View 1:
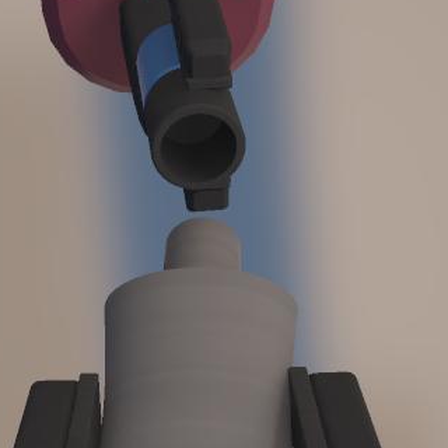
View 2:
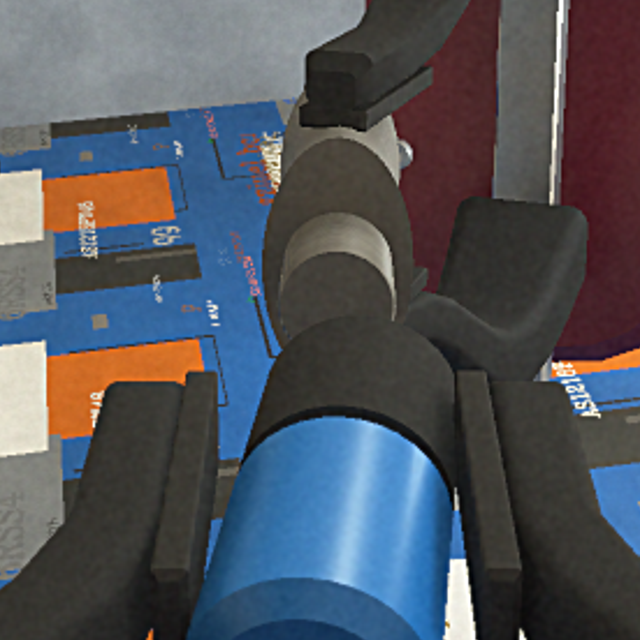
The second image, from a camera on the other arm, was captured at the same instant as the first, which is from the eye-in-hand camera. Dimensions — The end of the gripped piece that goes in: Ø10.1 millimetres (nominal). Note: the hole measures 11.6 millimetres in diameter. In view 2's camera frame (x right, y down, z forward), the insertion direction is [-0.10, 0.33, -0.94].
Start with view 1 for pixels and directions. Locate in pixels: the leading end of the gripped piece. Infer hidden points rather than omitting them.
[203, 245]
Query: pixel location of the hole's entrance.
[198, 148]
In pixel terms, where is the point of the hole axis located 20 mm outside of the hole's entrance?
[215, 216]
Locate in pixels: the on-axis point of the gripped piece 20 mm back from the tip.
[199, 348]
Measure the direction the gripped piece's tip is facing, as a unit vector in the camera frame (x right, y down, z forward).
[0.04, -0.63, 0.78]
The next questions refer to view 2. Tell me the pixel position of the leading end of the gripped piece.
[336, 306]
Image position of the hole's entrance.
[362, 402]
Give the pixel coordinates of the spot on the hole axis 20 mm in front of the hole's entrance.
[383, 291]
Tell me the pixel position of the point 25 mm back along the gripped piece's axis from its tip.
[338, 234]
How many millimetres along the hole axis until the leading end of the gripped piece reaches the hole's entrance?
20.5 mm
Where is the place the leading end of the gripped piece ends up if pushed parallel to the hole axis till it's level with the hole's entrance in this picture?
[307, 420]
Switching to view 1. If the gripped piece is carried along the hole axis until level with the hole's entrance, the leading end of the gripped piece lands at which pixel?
[187, 173]
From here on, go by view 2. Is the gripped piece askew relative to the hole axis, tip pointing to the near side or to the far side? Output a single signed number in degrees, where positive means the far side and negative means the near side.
-9
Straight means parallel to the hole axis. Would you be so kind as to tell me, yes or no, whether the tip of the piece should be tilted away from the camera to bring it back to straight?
Yes
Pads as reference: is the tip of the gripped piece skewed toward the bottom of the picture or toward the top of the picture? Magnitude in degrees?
3 degrees up
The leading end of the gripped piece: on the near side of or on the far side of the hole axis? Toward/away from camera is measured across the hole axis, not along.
far side
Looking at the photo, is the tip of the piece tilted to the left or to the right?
To the right.
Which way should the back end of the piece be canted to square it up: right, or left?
It should be canted right.
